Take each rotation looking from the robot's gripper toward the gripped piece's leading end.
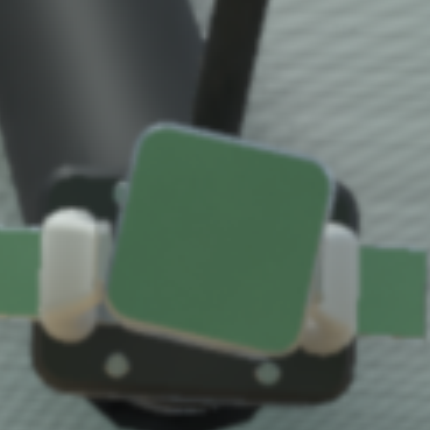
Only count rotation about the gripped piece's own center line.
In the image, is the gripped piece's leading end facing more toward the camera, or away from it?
toward
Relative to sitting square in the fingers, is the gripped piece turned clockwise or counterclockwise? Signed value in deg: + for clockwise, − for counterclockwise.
-10
